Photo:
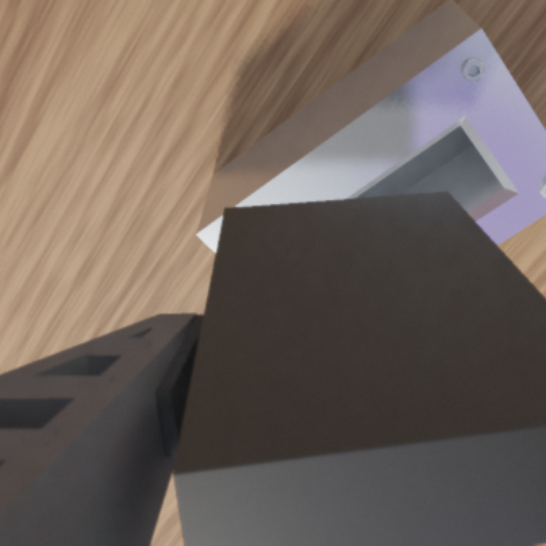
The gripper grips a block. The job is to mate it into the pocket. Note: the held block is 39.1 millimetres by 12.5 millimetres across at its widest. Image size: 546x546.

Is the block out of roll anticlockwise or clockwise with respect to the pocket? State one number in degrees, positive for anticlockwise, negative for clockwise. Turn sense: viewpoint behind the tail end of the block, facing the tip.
-35

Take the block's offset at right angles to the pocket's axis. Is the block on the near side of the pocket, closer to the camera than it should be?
Yes

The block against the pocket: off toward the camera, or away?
toward the camera

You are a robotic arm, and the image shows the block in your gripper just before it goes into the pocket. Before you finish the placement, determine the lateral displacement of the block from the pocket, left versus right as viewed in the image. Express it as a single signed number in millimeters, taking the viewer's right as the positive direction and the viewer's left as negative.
-11.3 mm

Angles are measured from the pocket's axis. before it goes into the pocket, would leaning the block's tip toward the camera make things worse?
no

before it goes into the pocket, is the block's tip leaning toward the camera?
no

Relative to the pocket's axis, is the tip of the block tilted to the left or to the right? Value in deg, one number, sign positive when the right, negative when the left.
-5

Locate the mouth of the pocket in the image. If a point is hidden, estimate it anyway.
(397, 220)

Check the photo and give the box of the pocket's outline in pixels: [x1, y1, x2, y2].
[289, 128, 506, 301]

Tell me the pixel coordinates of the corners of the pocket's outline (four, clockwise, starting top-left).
(289, 248), (462, 128), (506, 191), (339, 301)

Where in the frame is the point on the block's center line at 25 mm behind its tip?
(358, 292)

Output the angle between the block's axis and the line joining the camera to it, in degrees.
21

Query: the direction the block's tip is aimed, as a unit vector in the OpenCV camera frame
[-0.16, -0.32, 0.93]

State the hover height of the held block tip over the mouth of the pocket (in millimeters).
21.4

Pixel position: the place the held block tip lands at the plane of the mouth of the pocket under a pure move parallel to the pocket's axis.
(335, 180)
